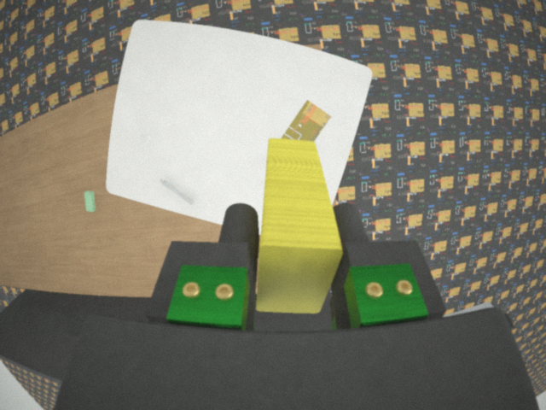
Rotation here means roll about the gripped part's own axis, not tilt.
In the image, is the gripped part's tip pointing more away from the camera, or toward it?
Away
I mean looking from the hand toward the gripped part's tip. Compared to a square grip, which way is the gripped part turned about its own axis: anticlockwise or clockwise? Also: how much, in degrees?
Clockwise, 4.9°
